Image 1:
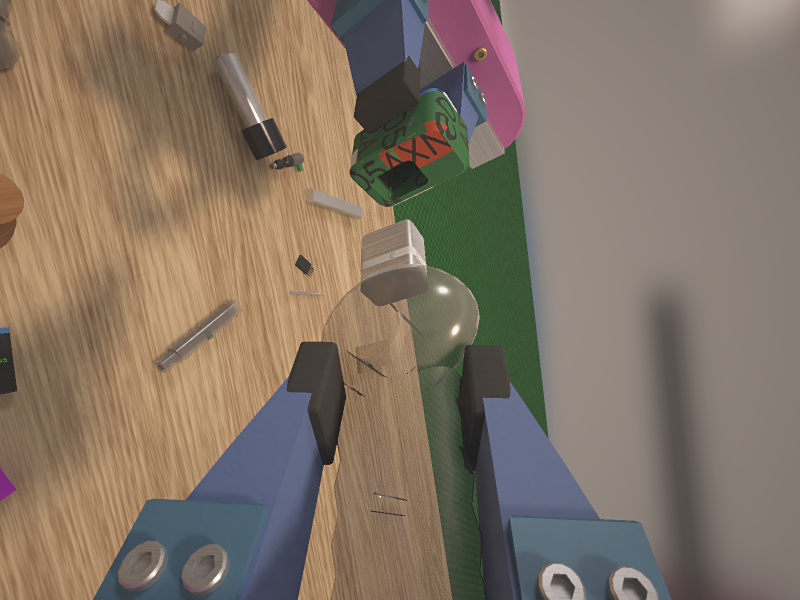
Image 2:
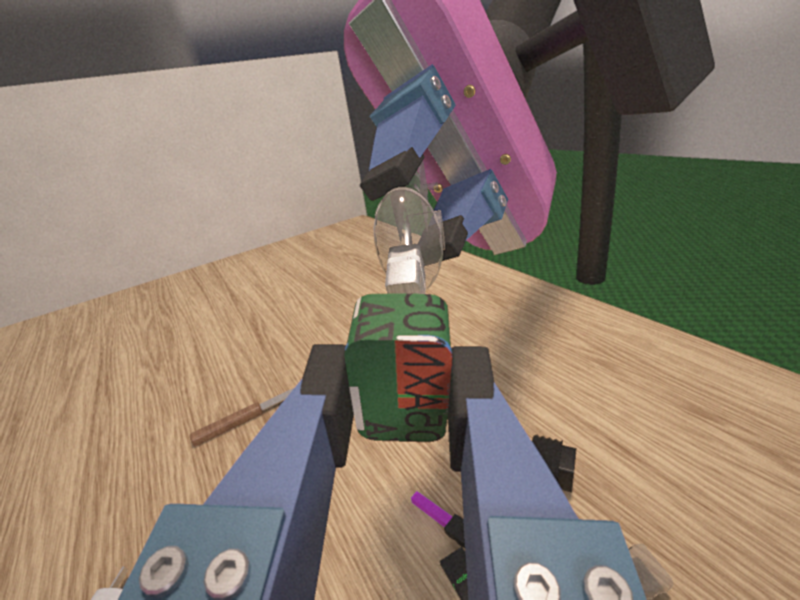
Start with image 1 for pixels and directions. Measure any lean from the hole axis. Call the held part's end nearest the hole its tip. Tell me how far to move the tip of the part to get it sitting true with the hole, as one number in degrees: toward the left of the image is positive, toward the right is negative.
-4°
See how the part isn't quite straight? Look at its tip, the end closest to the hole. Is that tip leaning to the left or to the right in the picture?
Left
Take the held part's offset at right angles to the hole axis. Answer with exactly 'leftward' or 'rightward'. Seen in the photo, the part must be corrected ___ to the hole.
rightward
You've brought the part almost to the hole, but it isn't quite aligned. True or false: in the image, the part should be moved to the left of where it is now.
False
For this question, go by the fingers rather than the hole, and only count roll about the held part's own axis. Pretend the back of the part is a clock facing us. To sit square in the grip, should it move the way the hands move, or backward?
It should move the way the hands move, 24°.
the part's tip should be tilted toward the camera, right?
yes
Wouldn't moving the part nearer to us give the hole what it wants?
No
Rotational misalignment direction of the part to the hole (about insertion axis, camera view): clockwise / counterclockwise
clockwise
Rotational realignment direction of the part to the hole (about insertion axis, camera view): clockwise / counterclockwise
counterclockwise
